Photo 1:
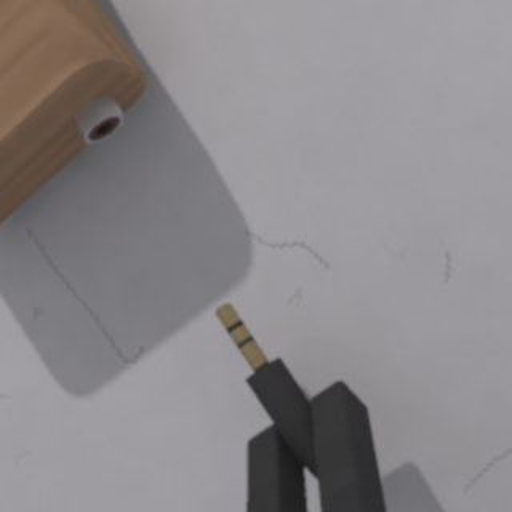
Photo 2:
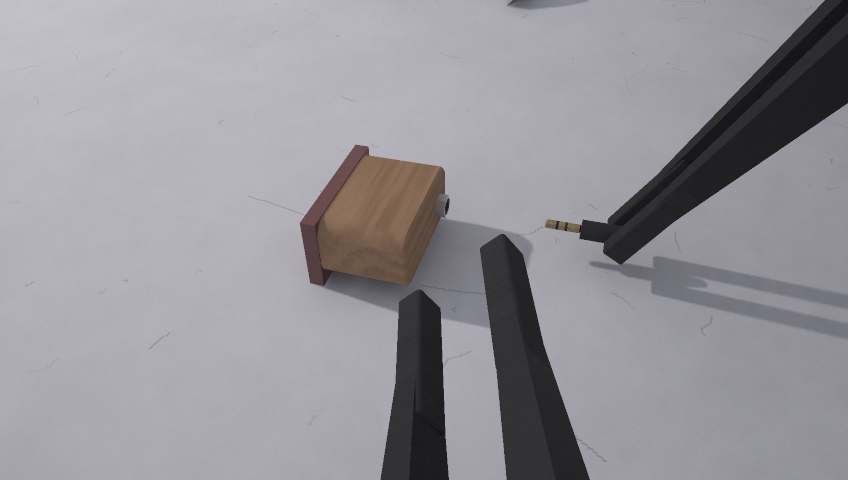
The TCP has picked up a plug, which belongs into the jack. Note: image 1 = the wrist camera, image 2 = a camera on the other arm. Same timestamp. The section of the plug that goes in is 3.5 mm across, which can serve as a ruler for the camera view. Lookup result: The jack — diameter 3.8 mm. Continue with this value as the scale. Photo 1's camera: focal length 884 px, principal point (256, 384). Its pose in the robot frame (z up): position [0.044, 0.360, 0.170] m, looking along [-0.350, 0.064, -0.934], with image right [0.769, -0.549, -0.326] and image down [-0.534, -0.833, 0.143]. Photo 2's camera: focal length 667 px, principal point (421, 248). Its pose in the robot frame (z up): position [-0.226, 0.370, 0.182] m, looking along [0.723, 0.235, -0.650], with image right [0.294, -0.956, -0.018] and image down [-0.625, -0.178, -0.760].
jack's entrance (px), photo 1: (104, 128)
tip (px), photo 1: (221, 306)
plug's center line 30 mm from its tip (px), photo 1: (310, 440)
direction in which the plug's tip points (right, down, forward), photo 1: [-0.55, -0.83, 0.07]
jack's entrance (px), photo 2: (447, 206)
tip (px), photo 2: (545, 223)
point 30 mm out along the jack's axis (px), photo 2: (518, 218)
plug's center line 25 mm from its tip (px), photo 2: (609, 233)
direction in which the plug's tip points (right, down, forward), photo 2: [-0.96, -0.18, 0.24]
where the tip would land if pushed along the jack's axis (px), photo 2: (447, 206)
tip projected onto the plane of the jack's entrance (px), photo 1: (104, 128)
